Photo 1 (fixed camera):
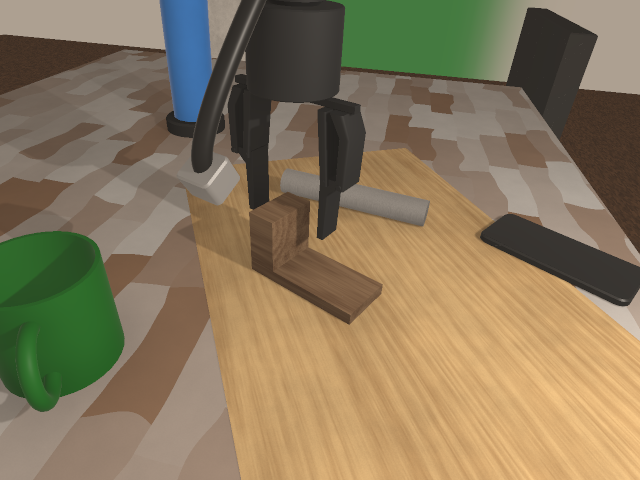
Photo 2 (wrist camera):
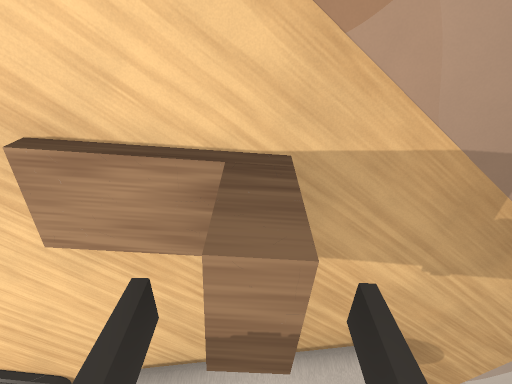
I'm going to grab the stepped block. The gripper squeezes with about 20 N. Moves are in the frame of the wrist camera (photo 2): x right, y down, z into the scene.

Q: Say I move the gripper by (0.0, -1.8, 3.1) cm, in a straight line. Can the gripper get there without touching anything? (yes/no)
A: no

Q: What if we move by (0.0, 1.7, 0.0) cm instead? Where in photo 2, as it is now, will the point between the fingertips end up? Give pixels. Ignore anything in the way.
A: (253, 347)

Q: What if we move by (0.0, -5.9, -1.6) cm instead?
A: (253, 135)

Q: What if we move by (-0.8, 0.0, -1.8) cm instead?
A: (227, 324)
